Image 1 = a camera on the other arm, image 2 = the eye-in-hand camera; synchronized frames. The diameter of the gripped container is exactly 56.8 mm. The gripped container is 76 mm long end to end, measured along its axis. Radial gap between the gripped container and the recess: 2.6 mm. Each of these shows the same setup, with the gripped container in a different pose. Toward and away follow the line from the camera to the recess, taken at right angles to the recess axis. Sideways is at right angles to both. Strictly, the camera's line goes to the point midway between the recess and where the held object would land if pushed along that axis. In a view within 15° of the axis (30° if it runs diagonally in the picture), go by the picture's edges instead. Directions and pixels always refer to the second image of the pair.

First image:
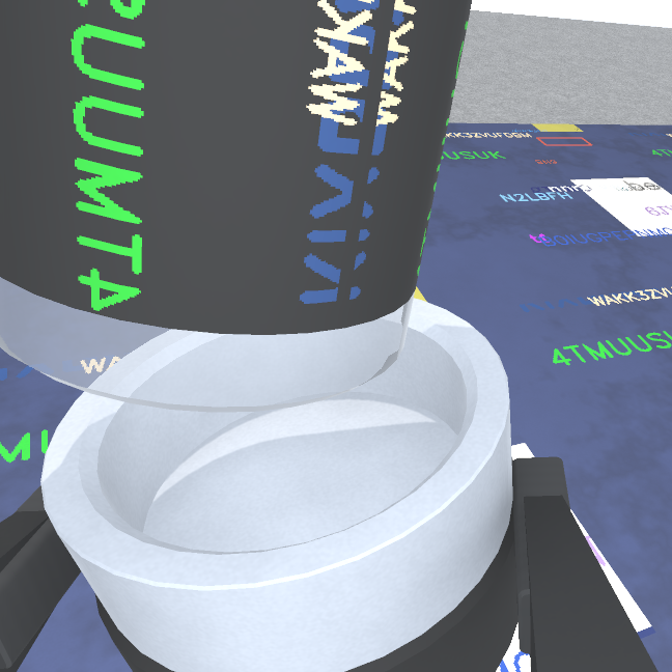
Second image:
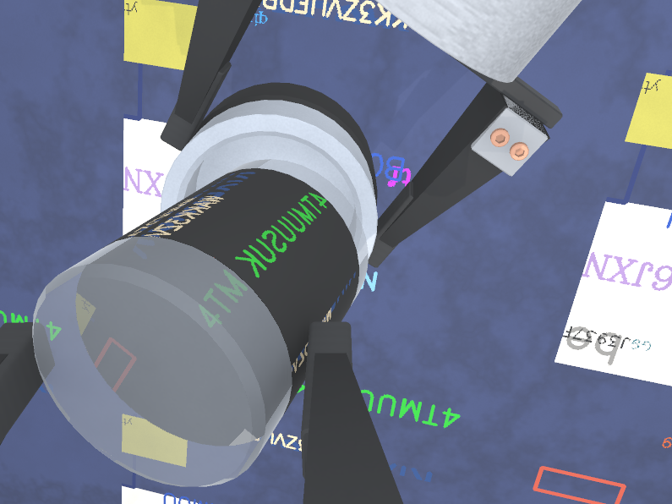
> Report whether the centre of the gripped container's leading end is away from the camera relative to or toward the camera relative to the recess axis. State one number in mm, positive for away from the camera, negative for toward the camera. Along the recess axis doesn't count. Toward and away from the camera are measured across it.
-3.5

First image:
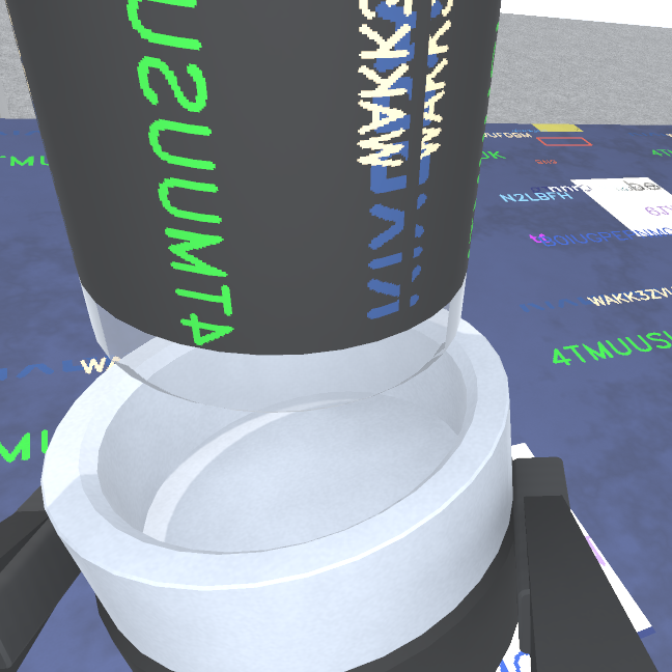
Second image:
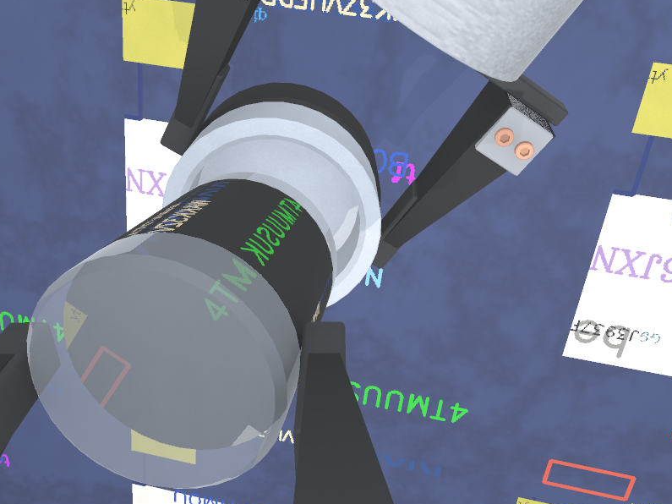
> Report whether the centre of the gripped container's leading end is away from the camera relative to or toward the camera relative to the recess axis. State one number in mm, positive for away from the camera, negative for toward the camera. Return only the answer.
4.2

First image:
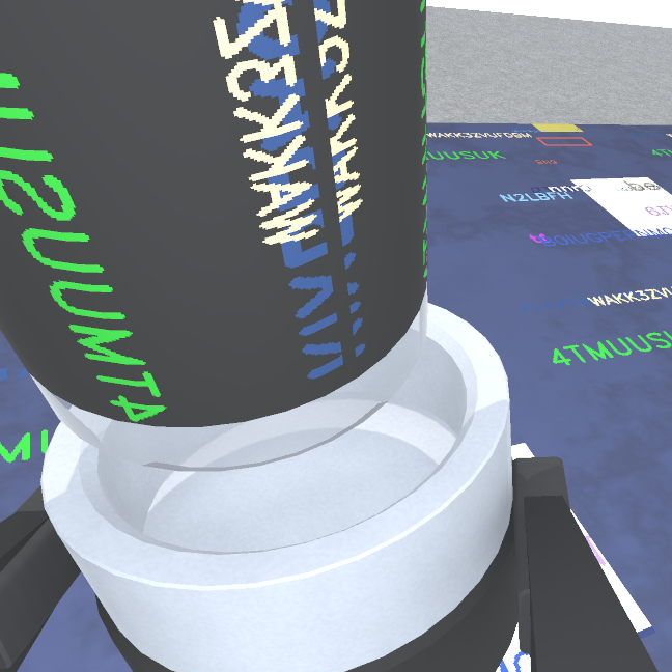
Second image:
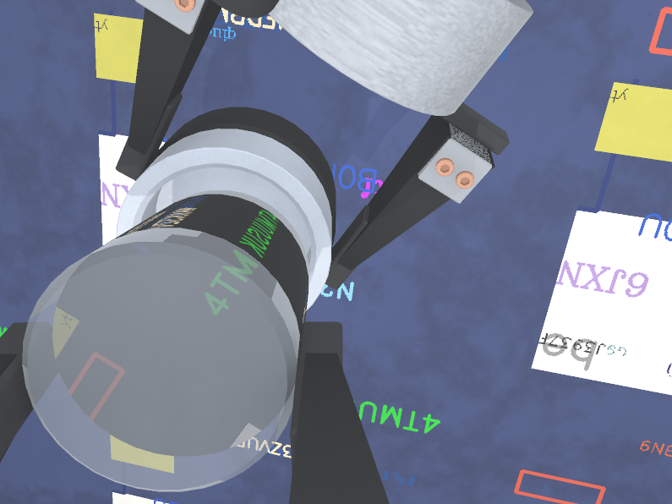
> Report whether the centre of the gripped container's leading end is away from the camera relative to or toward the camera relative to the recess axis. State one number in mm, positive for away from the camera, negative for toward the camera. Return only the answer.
-1.4

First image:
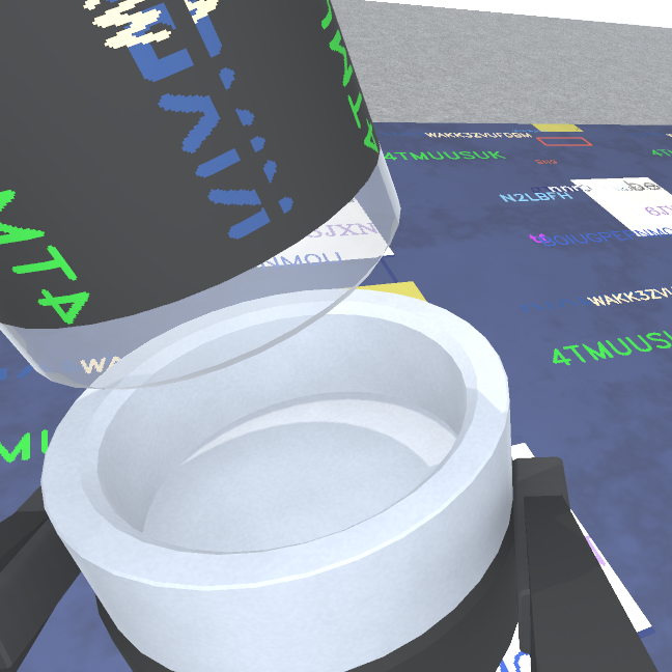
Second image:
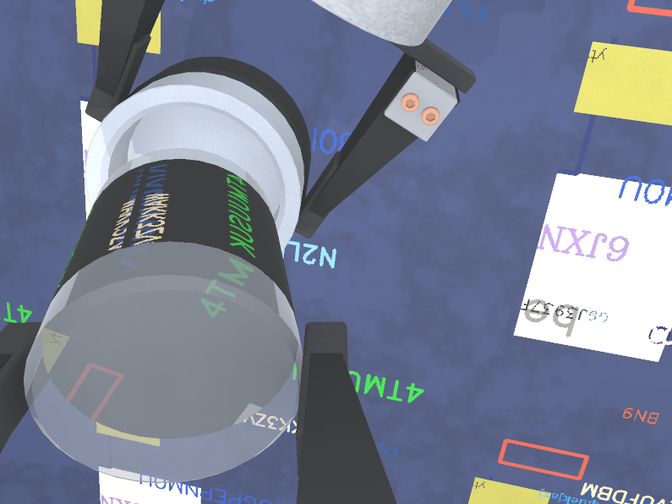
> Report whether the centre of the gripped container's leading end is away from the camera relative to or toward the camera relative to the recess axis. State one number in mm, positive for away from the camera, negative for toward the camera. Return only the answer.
0.3
